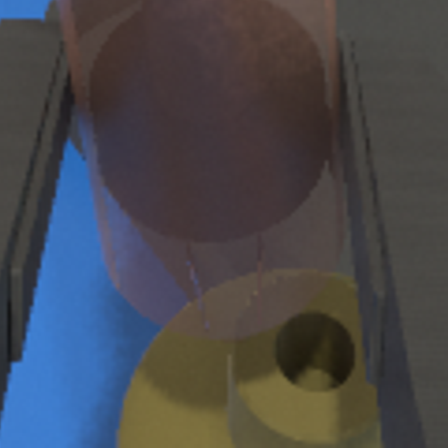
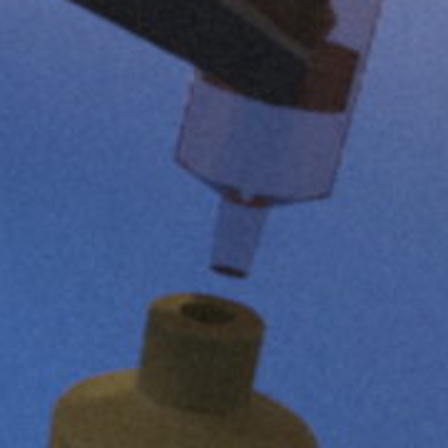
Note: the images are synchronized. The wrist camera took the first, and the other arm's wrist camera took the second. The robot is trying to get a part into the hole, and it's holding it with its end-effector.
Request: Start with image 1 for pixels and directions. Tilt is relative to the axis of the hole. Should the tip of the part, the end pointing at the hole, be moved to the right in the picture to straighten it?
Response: No
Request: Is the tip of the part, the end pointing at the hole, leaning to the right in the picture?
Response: Yes
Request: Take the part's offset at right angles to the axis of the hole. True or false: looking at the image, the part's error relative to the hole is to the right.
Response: False
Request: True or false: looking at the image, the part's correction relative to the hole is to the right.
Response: True
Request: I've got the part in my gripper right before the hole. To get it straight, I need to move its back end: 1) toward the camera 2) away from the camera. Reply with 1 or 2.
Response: 1
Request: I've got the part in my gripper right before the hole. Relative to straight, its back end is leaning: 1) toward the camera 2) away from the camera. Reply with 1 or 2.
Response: 2
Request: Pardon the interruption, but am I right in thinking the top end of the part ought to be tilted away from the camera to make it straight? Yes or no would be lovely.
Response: No
